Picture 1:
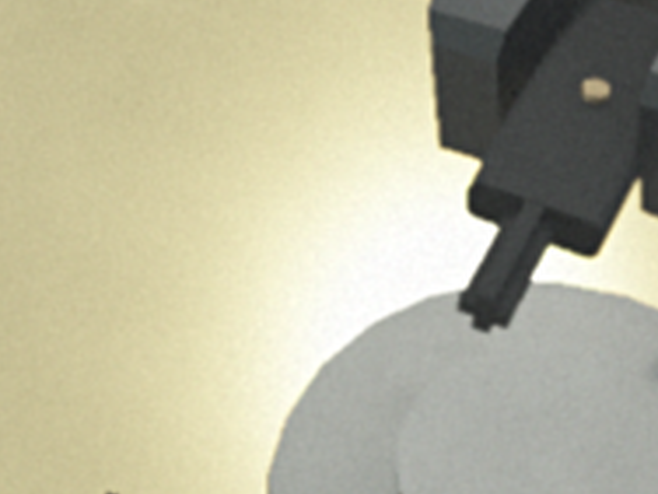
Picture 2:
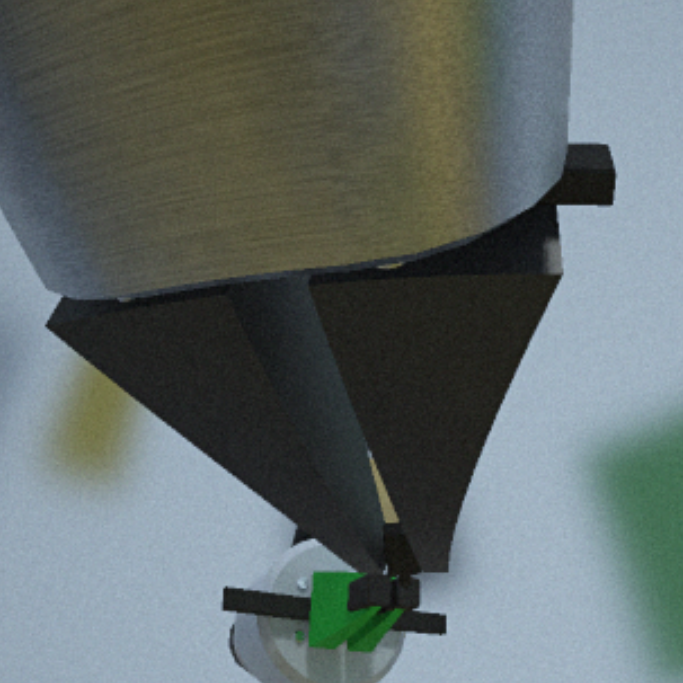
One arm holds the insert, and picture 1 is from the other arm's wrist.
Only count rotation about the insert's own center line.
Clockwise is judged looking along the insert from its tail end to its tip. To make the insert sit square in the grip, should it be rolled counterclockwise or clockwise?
Clockwise
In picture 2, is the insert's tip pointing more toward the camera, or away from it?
Away
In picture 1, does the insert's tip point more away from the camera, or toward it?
Toward
